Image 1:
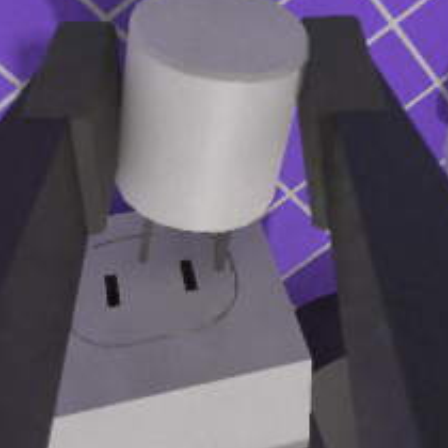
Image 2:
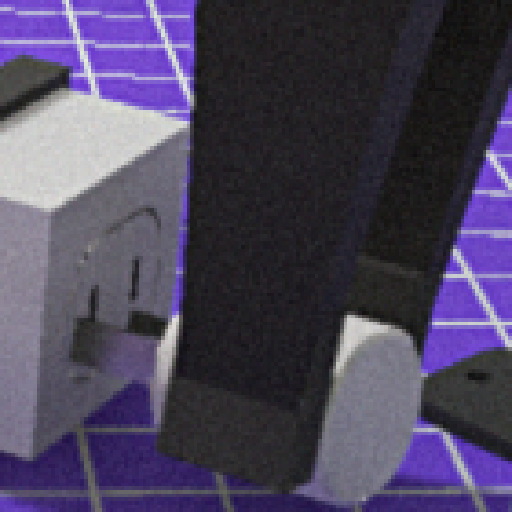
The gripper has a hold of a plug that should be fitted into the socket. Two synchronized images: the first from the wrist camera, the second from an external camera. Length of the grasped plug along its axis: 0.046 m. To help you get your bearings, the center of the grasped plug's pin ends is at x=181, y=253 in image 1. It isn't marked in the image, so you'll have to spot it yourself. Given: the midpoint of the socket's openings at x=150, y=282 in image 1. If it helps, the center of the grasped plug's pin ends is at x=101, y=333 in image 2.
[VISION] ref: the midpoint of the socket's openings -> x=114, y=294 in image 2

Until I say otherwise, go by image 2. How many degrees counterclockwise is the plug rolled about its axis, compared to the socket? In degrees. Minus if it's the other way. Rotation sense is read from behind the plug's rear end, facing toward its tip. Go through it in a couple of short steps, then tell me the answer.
Across its tip, its midline runs from x=98, y=354 to x=105, y=311
Matched to the socket, that would run from x=101, y=353 to x=101, y=312
So it's rolled about 13° clockwise
Answer: -13

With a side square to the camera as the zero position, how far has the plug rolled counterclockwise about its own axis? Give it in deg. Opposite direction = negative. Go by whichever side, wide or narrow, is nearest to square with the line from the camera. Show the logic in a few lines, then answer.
Across its tip, its midline runs from x=98, y=354 to x=105, y=311
Square to the camera, that would run from x=94, y=354 to x=108, y=312
So it's rolled about 16° counterclockwise
Answer: 16

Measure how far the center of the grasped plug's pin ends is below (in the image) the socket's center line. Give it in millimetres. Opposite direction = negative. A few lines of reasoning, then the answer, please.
Tip at x=101, y=333, socket at x=114, y=294
Gap along the axis ≈ 1.5 mm
Pushed straight in, it lands at x=92, y=330
Its miss has a component of 41.2 px toward the bottom of the picture
Scale that way ≈ 7.01 px/mm
Offset = 41.2 / 7.01 = 5.9 mm
Answer: 5.9

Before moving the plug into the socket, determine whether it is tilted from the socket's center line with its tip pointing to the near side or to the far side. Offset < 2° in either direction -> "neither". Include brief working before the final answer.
If it were straight, the plug would be seen about 66° from end-on
It's seen about 56° from end-on
Its rear end leans 66 - 56 = 10° to the near side, so its tip points to the far side
Answer: Far side

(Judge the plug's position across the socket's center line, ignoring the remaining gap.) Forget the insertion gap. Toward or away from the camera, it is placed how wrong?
Too much toward the camera

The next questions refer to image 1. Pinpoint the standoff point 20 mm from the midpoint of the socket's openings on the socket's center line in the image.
x=140, y=190

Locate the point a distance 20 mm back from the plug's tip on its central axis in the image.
x=196, y=166

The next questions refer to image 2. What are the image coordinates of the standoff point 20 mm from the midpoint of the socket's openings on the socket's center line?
x=238, y=331

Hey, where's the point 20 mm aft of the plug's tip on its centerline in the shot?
x=215, y=369

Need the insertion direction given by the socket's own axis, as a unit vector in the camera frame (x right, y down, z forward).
[-0.92, -0.24, 0.32]

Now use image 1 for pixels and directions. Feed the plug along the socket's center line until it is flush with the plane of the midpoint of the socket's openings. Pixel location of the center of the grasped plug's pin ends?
x=182, y=260
